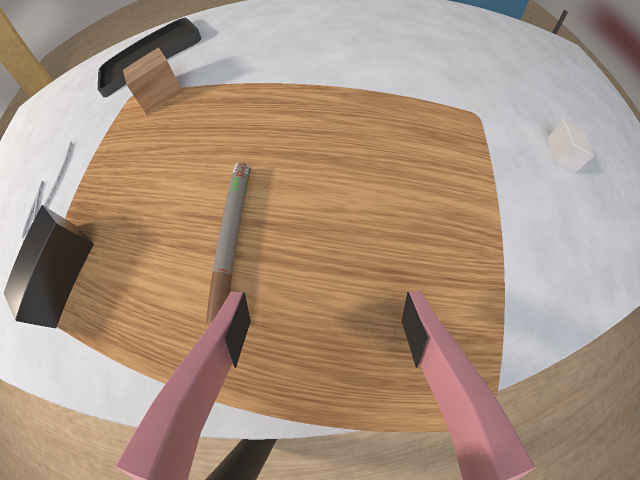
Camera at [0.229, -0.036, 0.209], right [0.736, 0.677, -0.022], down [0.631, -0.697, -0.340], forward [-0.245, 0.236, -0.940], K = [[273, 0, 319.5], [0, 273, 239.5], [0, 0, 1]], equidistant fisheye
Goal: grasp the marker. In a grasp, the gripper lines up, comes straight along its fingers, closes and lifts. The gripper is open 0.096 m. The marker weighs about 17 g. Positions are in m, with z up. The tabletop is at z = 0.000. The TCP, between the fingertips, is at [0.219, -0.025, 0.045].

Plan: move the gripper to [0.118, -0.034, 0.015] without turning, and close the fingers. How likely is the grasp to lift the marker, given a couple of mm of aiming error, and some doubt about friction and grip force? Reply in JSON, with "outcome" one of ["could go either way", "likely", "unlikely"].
{"outcome": "likely"}
